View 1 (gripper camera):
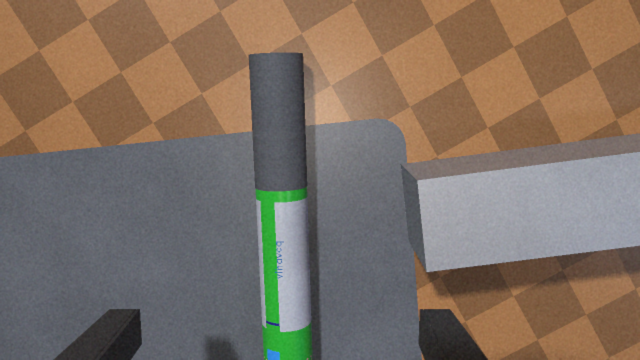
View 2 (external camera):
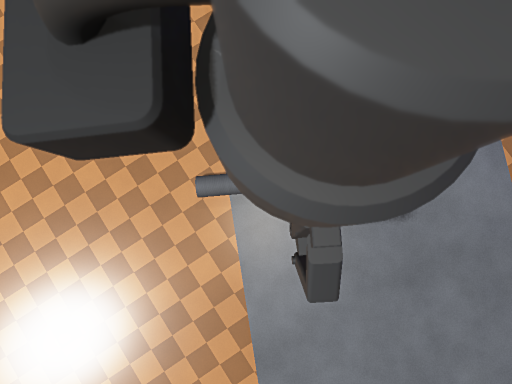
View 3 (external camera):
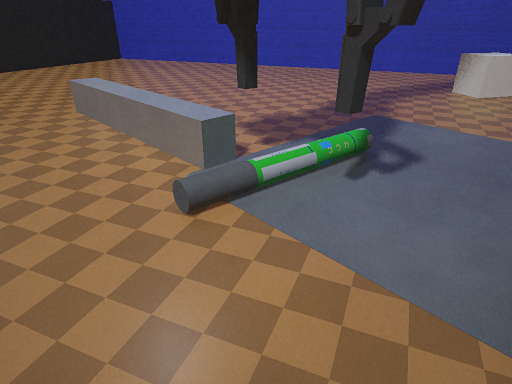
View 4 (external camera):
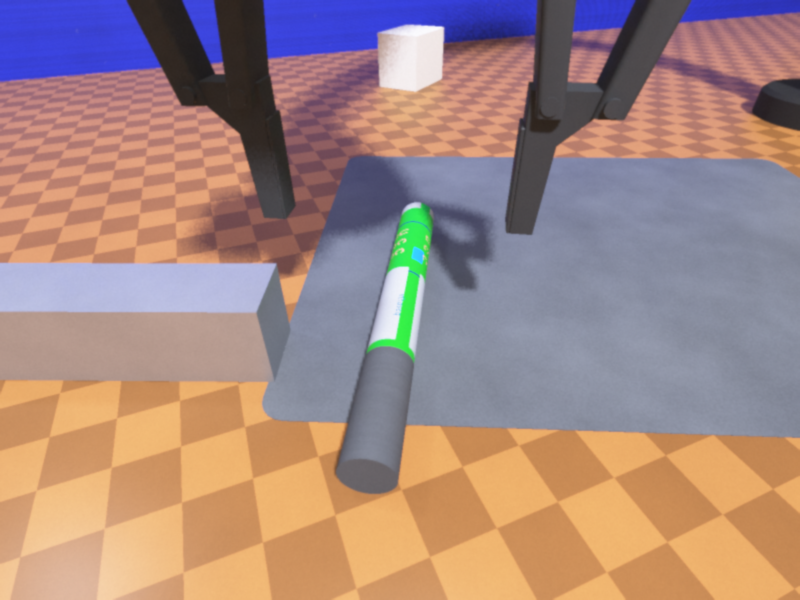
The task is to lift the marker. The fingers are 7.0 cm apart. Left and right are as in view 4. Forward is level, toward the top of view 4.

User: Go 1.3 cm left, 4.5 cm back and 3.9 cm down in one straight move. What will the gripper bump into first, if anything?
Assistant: The steel bar
